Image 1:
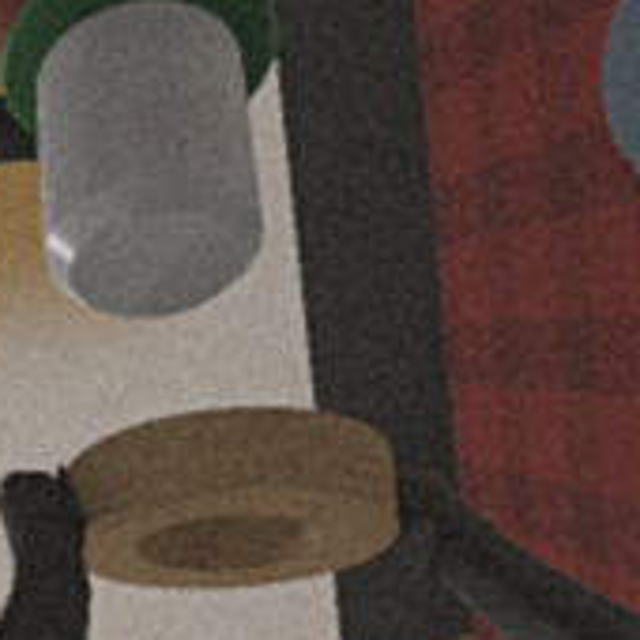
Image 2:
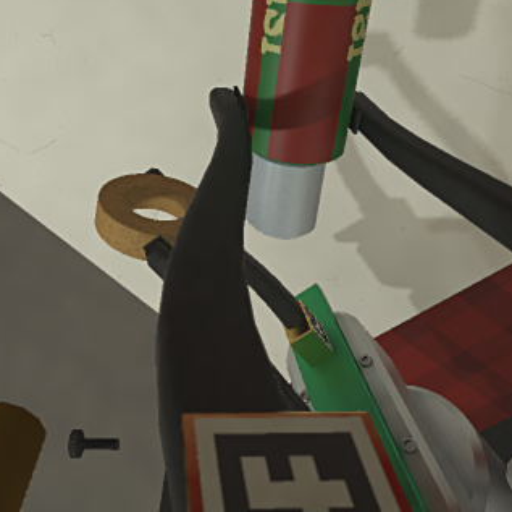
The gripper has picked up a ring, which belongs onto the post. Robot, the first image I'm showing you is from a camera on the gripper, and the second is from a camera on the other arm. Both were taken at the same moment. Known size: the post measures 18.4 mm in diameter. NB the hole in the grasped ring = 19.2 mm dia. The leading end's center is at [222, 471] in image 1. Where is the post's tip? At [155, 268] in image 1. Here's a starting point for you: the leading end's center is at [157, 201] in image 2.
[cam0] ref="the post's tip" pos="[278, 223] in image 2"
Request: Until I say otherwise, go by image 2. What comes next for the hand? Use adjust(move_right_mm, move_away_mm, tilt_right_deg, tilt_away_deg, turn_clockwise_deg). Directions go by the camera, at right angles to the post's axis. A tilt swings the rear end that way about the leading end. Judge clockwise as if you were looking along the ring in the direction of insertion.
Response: adjust(33.4, -8.2, 7, 1, 0)
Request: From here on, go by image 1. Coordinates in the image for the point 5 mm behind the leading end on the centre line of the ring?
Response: [225, 514]
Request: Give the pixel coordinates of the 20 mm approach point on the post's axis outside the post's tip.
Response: [174, 475]
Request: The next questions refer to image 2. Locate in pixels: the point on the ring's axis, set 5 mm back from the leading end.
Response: [154, 216]
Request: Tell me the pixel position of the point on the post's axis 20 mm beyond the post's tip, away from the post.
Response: [269, 285]
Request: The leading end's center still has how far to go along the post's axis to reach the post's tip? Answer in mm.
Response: 2.1 mm
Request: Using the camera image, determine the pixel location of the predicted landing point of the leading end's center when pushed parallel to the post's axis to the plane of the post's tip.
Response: [157, 194]
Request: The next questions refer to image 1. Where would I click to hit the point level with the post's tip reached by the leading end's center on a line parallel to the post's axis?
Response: [220, 453]
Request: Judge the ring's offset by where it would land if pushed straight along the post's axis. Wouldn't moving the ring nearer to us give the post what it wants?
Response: Yes
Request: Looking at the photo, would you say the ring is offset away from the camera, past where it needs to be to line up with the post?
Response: Yes
